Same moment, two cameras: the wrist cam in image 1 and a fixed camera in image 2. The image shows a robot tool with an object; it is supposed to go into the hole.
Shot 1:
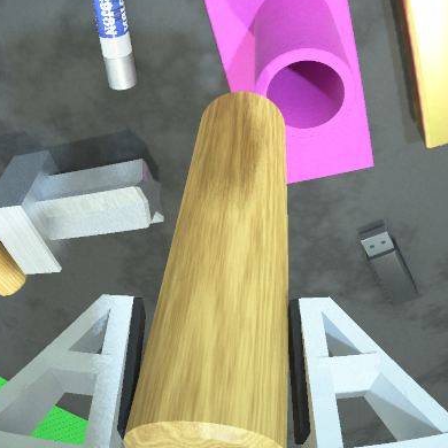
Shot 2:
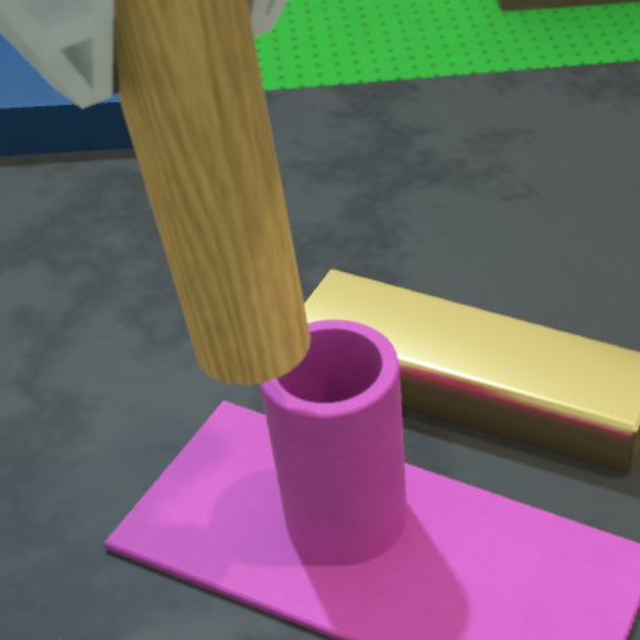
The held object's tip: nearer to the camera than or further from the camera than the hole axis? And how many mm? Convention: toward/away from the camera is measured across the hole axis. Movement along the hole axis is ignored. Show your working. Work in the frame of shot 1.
Shot 1: leading end at (243, 125), hole at (305, 95)
Shot 2: leading end at (254, 350), hole at (328, 364)
Let g be the gap along the axis, d the offset away from shot 1's camera, and s the offset to the right in shot 1
s ≈ -15.9 mm
In shot 1 it looks 4.5 mm out along the axis: 0.51 g + 0.86 d + 0.09 s = 4.5
In shot 2 it looks 4.0 mm out along the axis: 0.72 g - 0.47 d + 0.51 s = 4.0
Solving: g = 15.4 mm, d = -2.2 mm
So: Nearer, 2.2 mm

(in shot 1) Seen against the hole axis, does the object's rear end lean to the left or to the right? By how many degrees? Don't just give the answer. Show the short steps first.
Leading end at (243, 125)
50 mm back along its center line: (225, 287)
If it were straight, that would be at (234, 293)
The difference has a component of 8.0 px to the left
At about 6.31 px/mm, that's 8.0 / 6.31 = 1.3 mm
Its rear end leans asin(1.3 / 50) = 1° that way, so its leading end points to the right
So: Left, 1°
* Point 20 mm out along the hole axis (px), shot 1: (312, 139)
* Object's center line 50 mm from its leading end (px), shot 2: (193, 98)
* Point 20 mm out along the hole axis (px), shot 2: (319, 285)
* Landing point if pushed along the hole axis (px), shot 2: (266, 410)
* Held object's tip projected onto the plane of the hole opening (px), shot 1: (244, 92)

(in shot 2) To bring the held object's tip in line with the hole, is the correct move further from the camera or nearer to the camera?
Further

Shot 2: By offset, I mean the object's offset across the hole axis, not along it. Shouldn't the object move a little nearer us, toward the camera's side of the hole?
No
